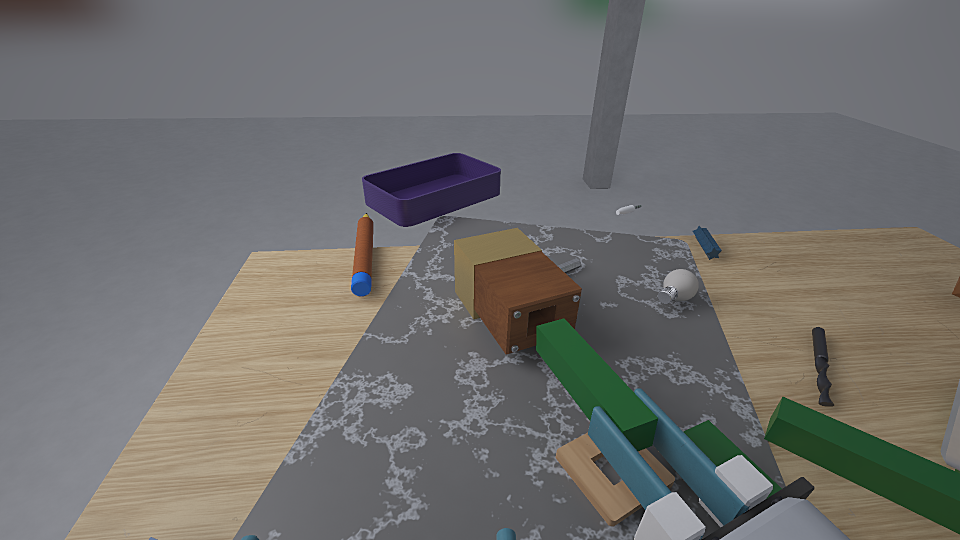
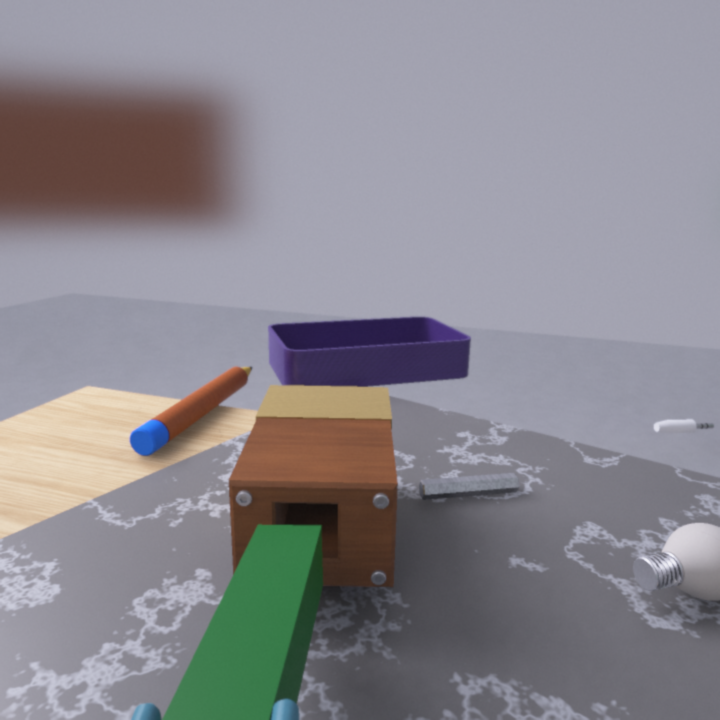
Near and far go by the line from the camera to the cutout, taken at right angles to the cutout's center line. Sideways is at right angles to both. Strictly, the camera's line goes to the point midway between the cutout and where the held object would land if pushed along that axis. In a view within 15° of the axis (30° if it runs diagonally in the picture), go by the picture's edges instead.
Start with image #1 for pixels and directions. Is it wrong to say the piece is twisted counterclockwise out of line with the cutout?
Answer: No
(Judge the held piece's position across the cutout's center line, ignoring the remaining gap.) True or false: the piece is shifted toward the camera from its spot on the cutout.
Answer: True
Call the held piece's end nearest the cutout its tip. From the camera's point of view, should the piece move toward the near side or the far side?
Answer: Toward the far side.
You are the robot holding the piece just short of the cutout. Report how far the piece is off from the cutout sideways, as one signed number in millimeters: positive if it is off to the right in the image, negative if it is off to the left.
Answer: -2 mm
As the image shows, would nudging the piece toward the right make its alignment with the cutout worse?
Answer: No
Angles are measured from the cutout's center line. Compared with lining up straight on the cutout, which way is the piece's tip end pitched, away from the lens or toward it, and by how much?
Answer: Away from the lens, 6°
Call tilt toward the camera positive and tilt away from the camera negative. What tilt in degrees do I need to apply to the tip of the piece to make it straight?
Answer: +6°
